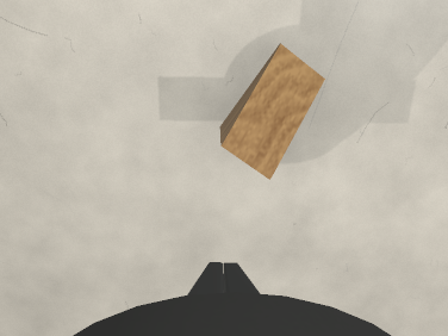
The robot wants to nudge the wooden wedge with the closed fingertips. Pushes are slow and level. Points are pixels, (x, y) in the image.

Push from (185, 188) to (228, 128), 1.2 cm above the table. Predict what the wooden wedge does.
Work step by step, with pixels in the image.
In the image, it goes mostly up.
The center of mass is at (264, 120).
The push's line passes left of the center of mass.
Pushing up, left of the center of mass, turns it clockwise.
Answer: It slides, and turns clockwise by about 15° (seen from above).
